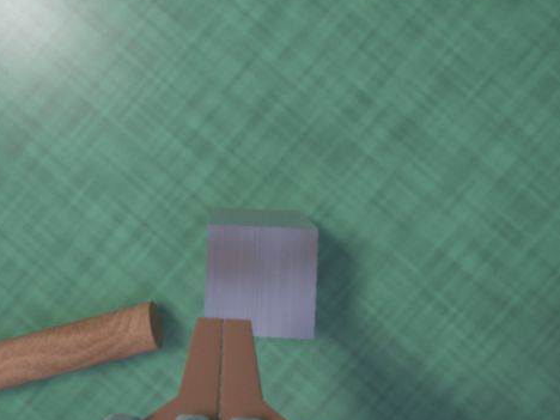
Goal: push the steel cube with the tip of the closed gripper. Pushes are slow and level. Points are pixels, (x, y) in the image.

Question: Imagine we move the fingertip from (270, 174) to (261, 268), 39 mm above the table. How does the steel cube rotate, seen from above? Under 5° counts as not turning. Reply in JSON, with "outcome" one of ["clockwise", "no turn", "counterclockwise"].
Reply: {"outcome": "no turn"}
